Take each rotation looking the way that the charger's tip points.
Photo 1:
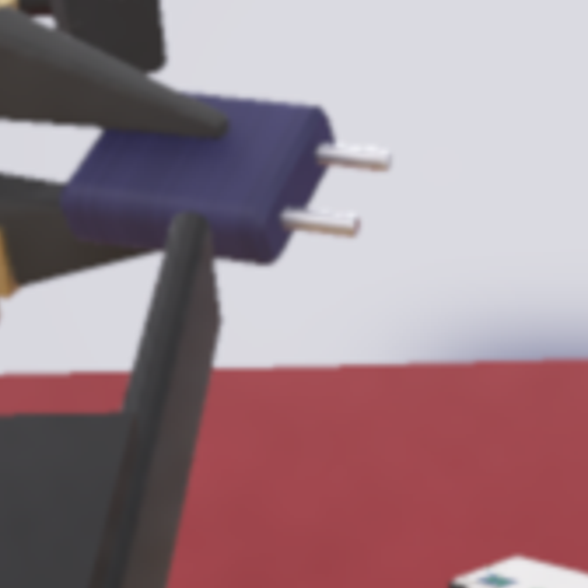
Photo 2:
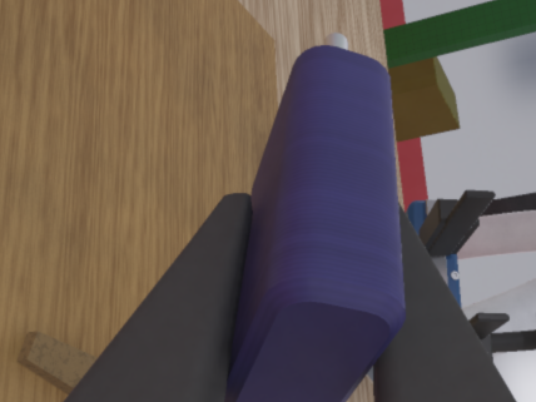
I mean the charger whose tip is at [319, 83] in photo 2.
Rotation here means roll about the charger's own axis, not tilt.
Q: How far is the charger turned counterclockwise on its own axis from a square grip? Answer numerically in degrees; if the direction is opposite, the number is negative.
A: -18.4

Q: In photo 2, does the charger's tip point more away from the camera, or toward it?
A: away

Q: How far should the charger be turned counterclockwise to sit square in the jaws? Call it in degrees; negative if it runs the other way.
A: +18.4

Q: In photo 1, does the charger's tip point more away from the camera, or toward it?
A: toward
